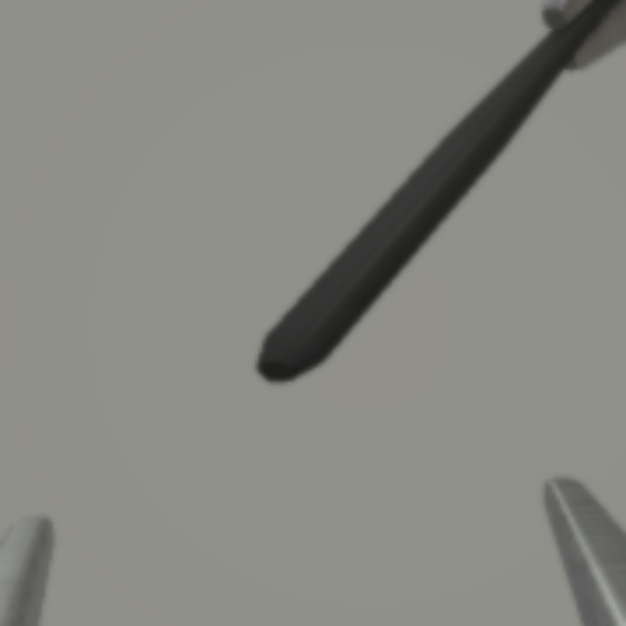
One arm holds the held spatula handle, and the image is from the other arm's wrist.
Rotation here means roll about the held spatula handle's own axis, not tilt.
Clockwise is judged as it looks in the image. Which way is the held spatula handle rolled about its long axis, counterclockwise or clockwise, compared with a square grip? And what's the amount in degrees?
14 degrees counterclockwise
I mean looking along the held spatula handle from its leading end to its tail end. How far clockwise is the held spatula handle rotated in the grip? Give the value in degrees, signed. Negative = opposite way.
-14
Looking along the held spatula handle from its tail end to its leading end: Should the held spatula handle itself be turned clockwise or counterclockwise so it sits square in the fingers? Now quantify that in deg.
14 degrees counterclockwise
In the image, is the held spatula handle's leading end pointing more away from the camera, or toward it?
Toward
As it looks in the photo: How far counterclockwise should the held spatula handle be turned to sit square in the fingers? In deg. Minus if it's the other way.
-14
